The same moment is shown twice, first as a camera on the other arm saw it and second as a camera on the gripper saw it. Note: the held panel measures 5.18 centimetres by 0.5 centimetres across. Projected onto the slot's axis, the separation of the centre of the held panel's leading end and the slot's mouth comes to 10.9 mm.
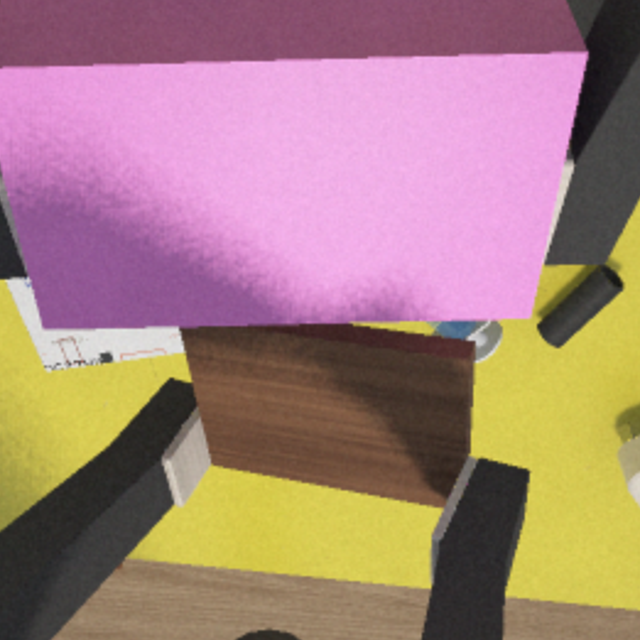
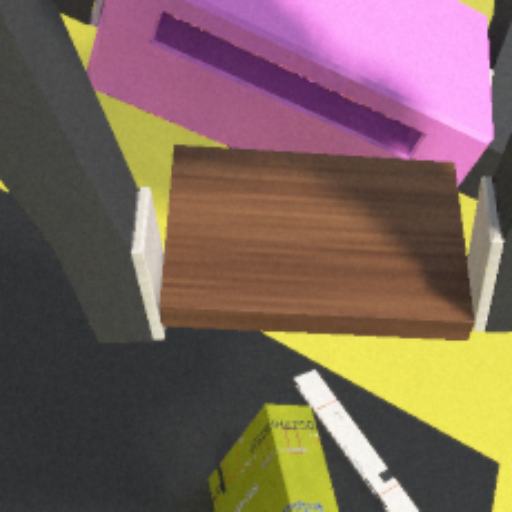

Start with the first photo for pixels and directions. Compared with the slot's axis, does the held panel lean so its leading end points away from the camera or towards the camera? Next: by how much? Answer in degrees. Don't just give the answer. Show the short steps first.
Leading end at (321, 329)
30 mm back along its center line: (333, 449)
If it were straight, that would be at (319, 449)
The difference has a component of 0.2 px towards the camera
At about 3.82 px/mm, that's 0.2 / 3.82 = 0.1 mm
Its rear end leans asin(0.1 / 30) = 0° that way
Final answer: 0 deg
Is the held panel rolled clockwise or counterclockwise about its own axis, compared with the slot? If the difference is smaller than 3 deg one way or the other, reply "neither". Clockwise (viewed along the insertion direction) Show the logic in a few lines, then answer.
Across its leading end, its midline runs from (182, 309) to (472, 350)
Matched to the slot, that would run from (170, 342) to (475, 315)
So it's rolled about 20° counterclockwise
Final answer: counterclockwise
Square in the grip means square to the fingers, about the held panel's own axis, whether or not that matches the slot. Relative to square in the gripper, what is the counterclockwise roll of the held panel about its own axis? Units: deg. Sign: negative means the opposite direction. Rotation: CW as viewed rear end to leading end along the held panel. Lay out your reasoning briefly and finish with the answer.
Across its leading end, its midline runs from (182, 309) to (472, 350)
Square in the fingers, that would run from (189, 299) to (468, 362)
So it's rolled about 6° clockwise
Final answer: -6
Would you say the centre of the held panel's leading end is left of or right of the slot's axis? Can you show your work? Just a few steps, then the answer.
Leading end at (321, 329), slot at (276, 296)
Gap along the axis ≈ 10.9 mm
Pushed straight in, it lands at (321, 277)
Its miss has a component of 46.0 px right
Scale that way ≈ 6.25 px/mm
Offset = 46.0 / 6.25 = 7.4 mm
Final answer: right
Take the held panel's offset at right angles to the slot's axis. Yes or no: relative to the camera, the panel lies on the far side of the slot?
Yes
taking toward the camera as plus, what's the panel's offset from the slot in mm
-4.9 mm
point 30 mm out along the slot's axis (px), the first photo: (280, 428)
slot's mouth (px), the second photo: (292, 90)
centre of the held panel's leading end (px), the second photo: (314, 163)
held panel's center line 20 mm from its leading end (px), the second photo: (316, 241)
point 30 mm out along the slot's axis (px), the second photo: (279, 199)
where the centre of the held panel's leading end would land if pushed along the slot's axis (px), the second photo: (318, 126)
